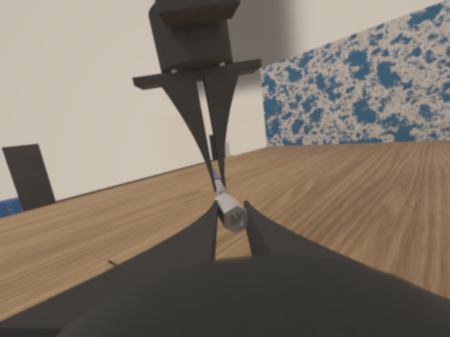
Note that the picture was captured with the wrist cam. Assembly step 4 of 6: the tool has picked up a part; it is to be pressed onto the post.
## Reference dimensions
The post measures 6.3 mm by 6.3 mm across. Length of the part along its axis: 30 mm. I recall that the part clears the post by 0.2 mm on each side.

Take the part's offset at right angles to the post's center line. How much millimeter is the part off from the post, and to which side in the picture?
1 mm to the left
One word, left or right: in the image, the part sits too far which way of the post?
left
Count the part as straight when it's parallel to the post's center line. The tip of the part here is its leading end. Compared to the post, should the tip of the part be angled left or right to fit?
Right.
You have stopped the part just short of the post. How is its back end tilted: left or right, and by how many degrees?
Right, 6°
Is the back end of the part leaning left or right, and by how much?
Right, 6°
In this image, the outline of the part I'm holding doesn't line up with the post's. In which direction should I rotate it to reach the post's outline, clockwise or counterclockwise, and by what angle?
Counterclockwise, 11°.
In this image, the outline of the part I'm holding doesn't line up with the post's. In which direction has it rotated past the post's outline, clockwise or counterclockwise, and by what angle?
Clockwise, 11°.
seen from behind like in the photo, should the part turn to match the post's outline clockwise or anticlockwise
anticlockwise
